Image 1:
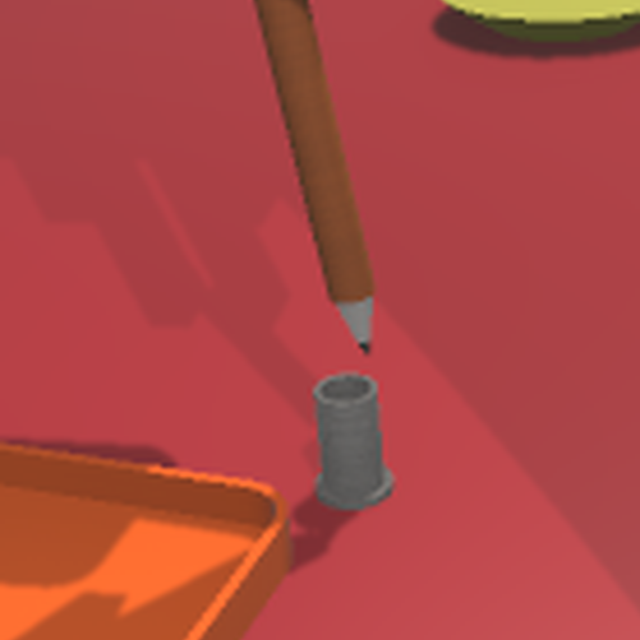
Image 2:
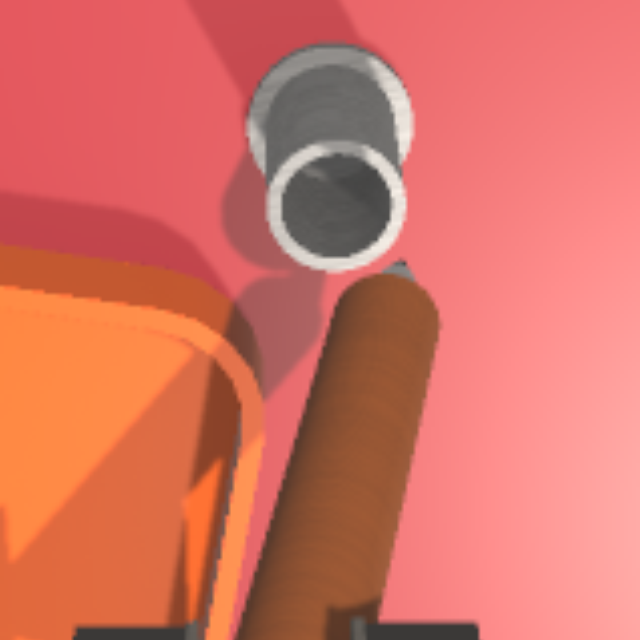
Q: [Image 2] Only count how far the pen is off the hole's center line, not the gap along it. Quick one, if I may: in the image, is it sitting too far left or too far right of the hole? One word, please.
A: right
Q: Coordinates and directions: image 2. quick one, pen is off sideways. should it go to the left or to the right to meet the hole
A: to the left
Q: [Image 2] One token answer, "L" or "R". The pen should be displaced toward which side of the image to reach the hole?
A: L
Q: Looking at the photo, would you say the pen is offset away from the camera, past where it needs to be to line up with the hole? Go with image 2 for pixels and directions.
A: Yes
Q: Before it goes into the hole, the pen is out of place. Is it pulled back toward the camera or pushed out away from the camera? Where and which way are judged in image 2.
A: Pushed out
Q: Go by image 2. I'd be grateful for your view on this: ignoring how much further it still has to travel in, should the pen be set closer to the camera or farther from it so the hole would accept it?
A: closer
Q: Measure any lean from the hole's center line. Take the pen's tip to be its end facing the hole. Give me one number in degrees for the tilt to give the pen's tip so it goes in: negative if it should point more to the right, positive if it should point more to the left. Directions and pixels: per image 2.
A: +8°
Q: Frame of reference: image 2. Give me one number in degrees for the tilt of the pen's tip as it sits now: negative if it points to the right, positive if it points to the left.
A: -8°
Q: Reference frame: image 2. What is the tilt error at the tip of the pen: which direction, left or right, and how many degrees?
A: Right, 8°
